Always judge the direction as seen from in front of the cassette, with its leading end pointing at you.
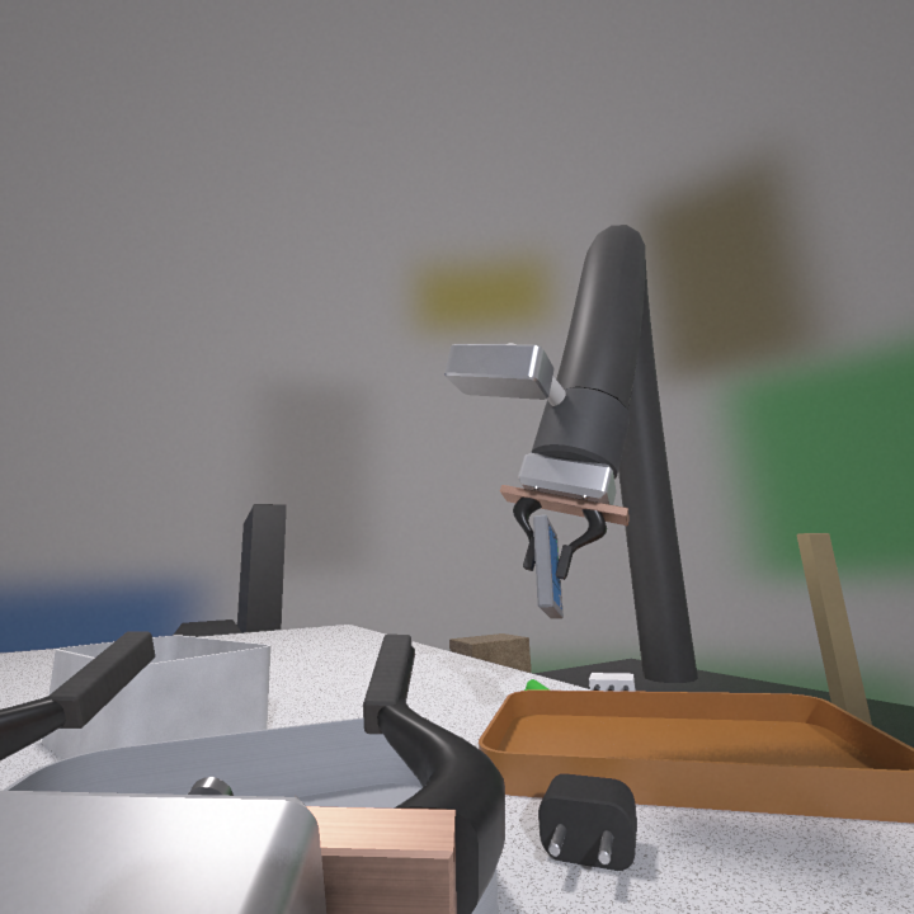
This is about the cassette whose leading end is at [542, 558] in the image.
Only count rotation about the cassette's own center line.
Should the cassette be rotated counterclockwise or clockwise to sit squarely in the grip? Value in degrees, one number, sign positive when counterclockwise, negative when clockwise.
-18
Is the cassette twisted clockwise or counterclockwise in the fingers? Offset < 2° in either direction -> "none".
counterclockwise
